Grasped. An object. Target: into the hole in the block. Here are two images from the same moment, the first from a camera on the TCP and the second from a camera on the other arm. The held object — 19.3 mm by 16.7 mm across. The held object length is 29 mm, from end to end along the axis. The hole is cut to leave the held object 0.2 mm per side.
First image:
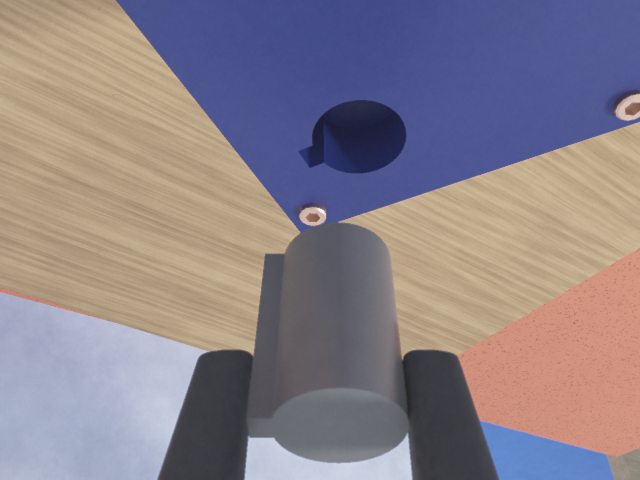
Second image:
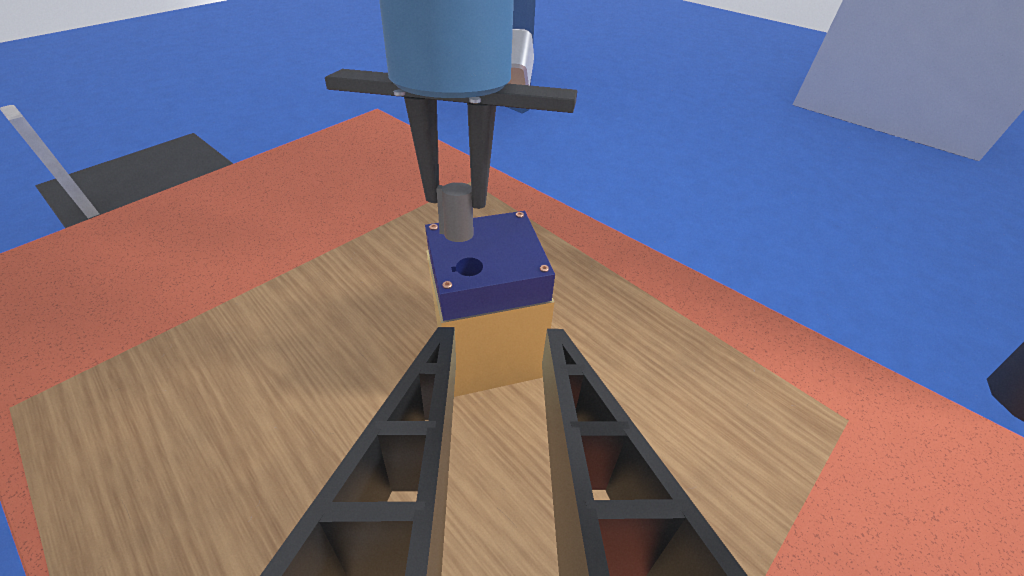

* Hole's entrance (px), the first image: (359, 139)
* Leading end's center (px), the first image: (337, 263)
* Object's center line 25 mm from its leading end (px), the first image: (339, 402)
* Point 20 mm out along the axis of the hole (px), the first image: (364, 221)
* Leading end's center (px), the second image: (459, 234)
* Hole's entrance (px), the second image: (469, 266)
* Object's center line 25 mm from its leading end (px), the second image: (457, 195)
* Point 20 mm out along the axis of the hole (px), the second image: (468, 242)
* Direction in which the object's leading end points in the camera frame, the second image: [-0.04, 0.79, 0.61]
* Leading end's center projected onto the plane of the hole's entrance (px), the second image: (461, 267)
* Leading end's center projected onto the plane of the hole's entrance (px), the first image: (333, 148)

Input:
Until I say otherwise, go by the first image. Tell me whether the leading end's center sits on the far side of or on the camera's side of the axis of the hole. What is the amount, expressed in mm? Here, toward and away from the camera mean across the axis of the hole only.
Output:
Far side, 1.9 mm

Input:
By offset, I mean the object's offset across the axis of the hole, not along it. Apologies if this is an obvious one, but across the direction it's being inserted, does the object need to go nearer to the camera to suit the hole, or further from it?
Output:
nearer

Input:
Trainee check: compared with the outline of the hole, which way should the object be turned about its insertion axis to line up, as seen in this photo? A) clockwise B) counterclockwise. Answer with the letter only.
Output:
B

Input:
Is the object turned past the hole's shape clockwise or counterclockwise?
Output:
clockwise

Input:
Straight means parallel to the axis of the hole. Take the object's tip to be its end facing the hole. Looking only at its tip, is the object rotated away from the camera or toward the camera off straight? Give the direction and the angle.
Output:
Away from the camera, 8°

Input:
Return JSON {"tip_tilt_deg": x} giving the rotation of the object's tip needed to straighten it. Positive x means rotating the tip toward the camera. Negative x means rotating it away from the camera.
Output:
{"tip_tilt_deg": 8}
